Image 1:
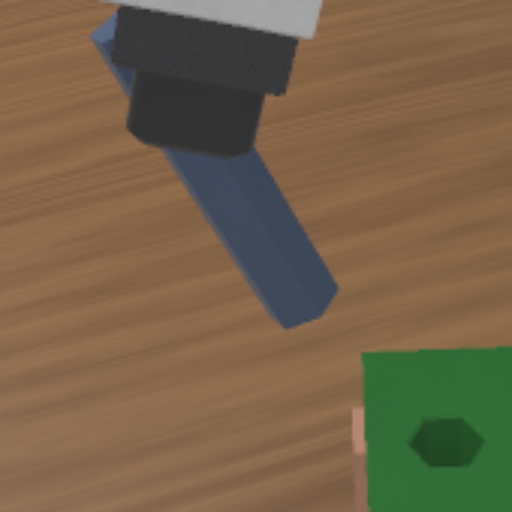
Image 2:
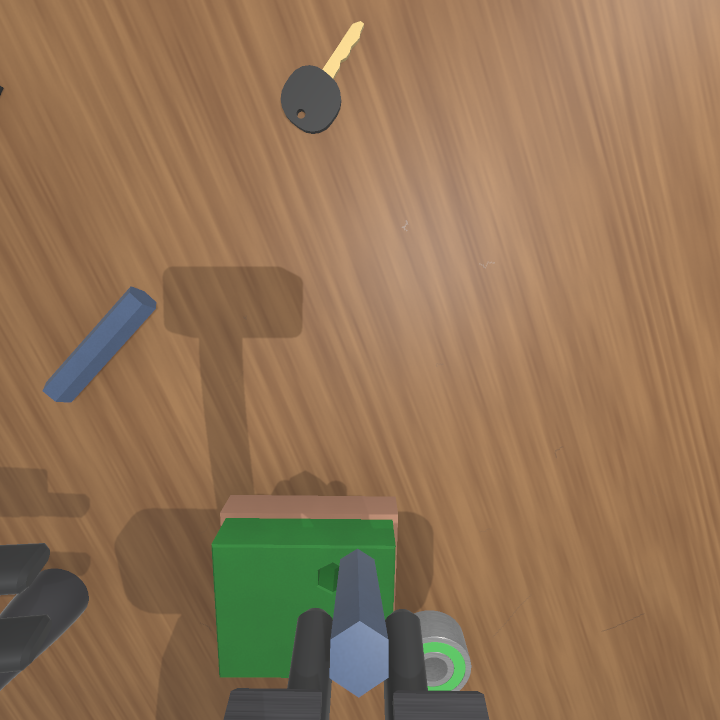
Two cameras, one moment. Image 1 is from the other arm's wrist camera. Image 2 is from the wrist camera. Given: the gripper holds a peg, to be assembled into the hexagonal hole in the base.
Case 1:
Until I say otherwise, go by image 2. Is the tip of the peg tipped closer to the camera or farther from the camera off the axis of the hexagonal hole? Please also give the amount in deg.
Farther, 24 degrees
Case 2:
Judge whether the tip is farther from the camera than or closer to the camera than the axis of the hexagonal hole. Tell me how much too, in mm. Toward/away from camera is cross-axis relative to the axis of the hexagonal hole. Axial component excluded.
Closer, 28.2 mm
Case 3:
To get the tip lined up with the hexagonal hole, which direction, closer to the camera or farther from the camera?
Farther
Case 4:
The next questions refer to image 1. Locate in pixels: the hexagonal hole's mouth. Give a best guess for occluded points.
[447, 439]
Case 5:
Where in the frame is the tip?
[304, 302]
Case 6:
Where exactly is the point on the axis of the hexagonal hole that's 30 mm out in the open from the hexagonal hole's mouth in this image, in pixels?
[452, 328]
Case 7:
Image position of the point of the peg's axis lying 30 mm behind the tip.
[229, 184]
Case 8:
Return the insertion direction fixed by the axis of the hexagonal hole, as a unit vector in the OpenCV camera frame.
[-0.03, 0.78, 0.63]
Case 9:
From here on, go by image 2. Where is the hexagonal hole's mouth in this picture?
[332, 578]
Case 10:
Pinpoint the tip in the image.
[357, 570]
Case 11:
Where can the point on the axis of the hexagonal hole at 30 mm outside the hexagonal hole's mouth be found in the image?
[327, 634]
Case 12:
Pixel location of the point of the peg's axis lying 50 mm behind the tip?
[358, 626]
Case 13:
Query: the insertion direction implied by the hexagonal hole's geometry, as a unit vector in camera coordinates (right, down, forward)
[-0.01, -0.19, 0.98]
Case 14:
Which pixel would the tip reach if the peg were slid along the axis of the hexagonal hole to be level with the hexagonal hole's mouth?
[357, 525]
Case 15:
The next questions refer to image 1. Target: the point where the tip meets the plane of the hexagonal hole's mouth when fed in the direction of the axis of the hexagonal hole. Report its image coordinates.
[312, 406]
